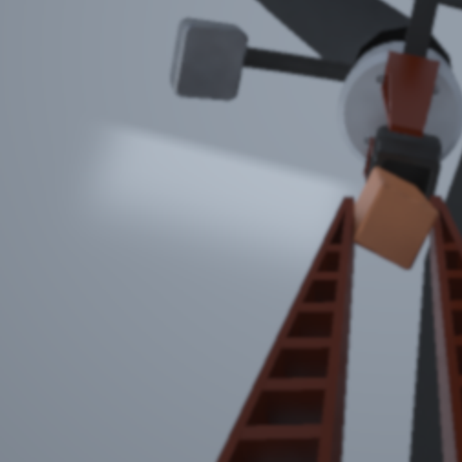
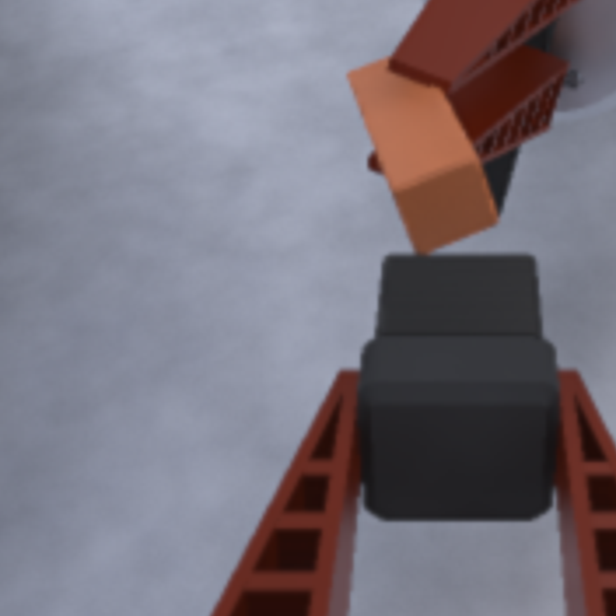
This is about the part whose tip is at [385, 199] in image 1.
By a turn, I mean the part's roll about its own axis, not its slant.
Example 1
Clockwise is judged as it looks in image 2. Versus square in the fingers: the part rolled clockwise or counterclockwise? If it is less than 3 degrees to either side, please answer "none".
counterclockwise
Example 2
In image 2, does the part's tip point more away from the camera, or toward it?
toward
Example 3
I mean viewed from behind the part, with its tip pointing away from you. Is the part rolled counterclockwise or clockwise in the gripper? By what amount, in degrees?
clockwise, 28 degrees
